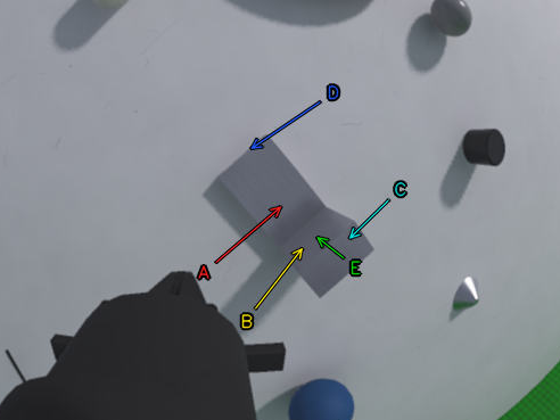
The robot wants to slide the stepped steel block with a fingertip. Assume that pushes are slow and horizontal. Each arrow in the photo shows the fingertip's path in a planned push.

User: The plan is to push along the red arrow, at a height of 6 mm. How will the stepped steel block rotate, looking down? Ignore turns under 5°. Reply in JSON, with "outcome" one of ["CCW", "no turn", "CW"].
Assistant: {"outcome": "CW"}
